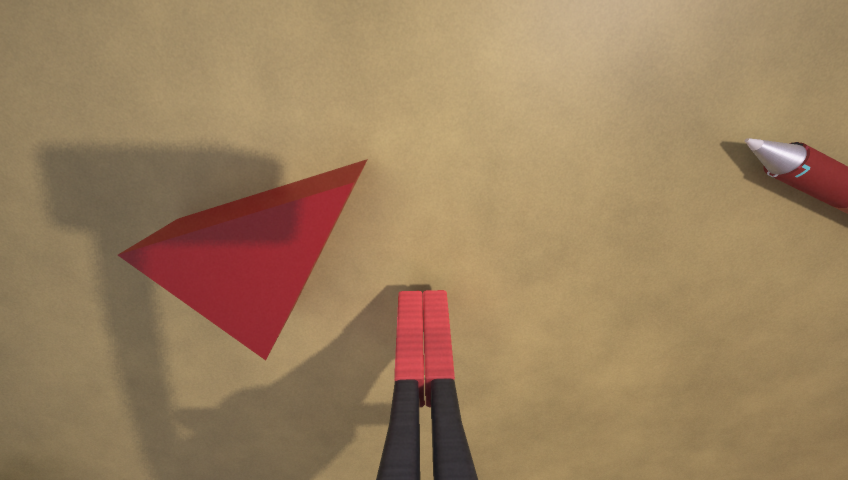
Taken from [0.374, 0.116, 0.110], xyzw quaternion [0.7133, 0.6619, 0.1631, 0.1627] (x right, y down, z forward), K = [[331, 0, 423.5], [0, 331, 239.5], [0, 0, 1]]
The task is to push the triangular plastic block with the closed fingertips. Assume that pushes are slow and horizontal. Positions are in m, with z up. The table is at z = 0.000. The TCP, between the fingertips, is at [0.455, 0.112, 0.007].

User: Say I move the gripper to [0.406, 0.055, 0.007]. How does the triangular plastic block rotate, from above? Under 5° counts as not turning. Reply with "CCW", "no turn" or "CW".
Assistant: CCW

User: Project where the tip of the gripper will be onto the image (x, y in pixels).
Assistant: [238, 198]

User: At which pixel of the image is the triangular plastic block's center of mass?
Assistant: [262, 252]
